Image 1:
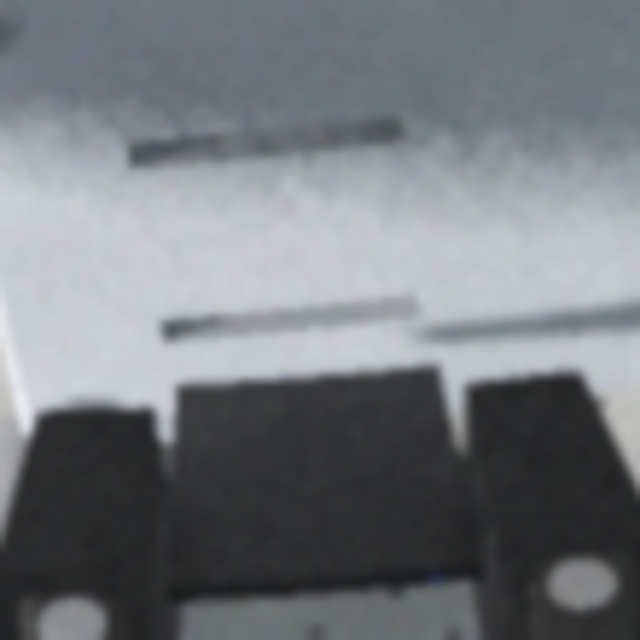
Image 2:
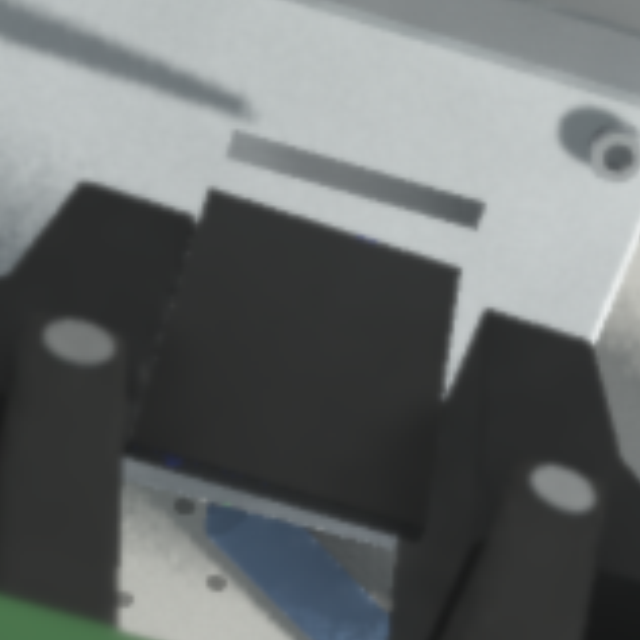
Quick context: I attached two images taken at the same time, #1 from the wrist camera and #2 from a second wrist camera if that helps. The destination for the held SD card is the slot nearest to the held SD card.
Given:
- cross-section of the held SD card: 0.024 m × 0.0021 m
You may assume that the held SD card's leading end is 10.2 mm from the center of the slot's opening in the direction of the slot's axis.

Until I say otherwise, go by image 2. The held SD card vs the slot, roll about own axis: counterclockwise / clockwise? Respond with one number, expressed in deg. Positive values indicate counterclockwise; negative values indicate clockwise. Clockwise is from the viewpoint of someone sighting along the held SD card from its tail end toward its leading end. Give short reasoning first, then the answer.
Across its leading end, its midline runs from (206,193) to (458,274)
Matched to the slot, that would run from (205,196) to (460,270)
So it's rolled about 2° clockwise
Answer: -2
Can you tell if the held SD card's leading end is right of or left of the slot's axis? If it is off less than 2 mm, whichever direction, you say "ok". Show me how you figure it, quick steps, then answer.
Leading end at (334,234), slot at (356,180)
Gap along the axis ≈ 10.2 mm
Pushed straight in, it lands at (343,182)
Its miss has a component of 13.0 px left
Scale that way ≈ 10.51 px/mm
Offset = 13.0 / 10.51 = 1.2 mm
Answer: ok
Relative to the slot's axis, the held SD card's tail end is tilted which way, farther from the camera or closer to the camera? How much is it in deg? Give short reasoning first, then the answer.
Leading end at (334,234)
30 mm back along its center line: (280,476)
If it were straight, that would be at (300,423)
The difference has a component of 59.4 px farther from the camera
At about 10.32 px/mm, that's 59.4 / 10.32 = 5.8 mm
Its tail end leans asin(5.8 / 30) = 11° that way, so its leading end points closer to the camera
Answer: farther, 11°
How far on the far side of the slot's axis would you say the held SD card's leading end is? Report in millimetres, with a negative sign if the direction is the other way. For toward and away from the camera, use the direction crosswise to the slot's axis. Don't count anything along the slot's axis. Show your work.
Image 2: leading end at (334,234), slot at (356,180)
Image 1: leading end at (308,382), slot at (290,320)
Let g be the gap along the axis, d the offset away from image 2's camera, and s the offset to the right in image 2
s ≈ -1.2 mm
In image 2 it looks 5.1 mm out along the axis: 0.47 g + 0.88 d + 0.01 s = 5.1
In image 1 it looks 6.1 mm out along the axis: 0.65 g - 0.75 d + 0.12 s = 6.1
Solving: g = 10.1 mm, d = 0.4 mm
Answer: 0.4
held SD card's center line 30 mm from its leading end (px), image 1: (324,572)
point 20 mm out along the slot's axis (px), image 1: (301,461)
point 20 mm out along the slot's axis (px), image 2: (339,287)
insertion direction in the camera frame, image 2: [0.03, -0.55, 0.83]
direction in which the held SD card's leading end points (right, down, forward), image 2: [0.09, -0.70, 0.71]
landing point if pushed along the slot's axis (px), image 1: (302,314)
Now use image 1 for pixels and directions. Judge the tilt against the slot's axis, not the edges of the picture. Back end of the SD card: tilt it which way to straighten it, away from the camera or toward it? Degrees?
Away from the camera, 11°
